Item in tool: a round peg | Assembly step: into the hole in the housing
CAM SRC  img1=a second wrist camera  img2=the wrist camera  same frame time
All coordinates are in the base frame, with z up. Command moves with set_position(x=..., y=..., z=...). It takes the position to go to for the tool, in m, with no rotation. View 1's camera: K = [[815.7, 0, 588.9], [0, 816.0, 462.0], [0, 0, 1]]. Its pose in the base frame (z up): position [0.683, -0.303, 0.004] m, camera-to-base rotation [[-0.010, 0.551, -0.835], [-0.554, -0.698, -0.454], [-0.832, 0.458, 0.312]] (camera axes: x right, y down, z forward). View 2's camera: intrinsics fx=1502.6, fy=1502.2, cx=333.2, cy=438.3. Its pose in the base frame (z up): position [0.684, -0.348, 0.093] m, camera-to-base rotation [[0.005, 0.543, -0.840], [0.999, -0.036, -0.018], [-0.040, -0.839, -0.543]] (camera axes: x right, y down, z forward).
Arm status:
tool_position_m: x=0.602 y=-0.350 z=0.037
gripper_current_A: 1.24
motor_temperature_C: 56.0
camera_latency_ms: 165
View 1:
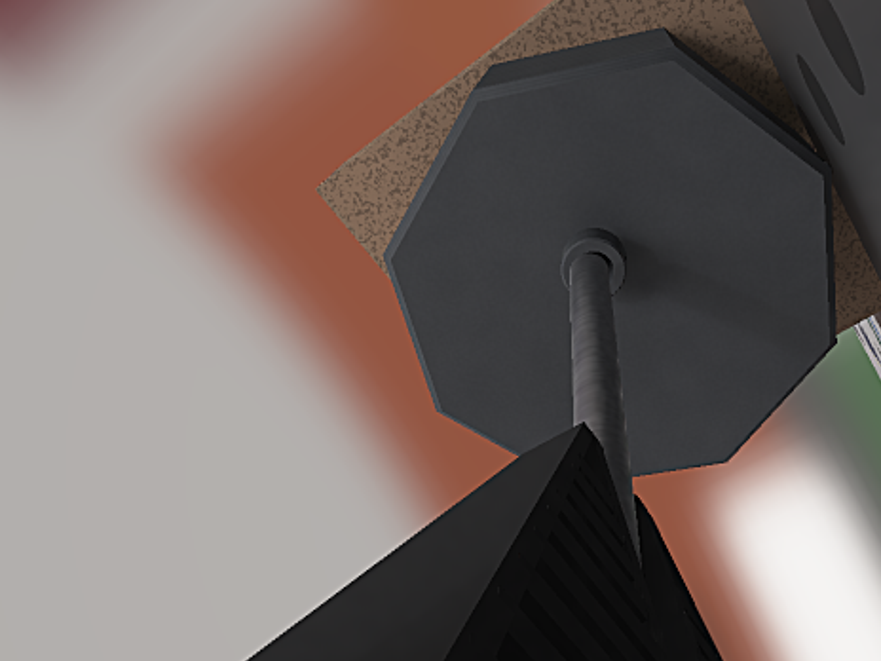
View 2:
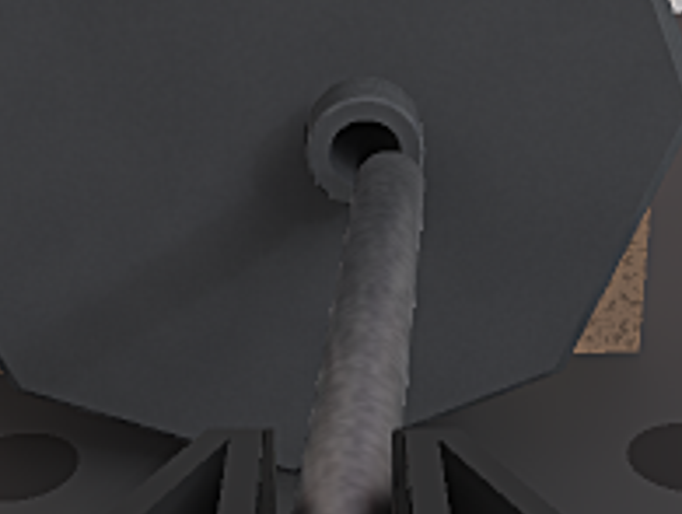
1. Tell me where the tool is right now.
x=0.602 y=-0.350 z=0.037
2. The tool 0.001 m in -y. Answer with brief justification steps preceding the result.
Now at x=0.602 y=-0.350 z=0.037
Move by x=0.000 y=-0.001 z=0.000
x: 0.602 + 0.000 = 0.602
y: -0.350 - 0.001 = -0.351
z: 0.037 + 0.000 = 0.037
=> set_position(x=0.602, y=-0.351, z=0.037)
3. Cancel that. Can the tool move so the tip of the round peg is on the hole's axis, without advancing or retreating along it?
set_position(x=0.602, y=-0.352, z=0.038)
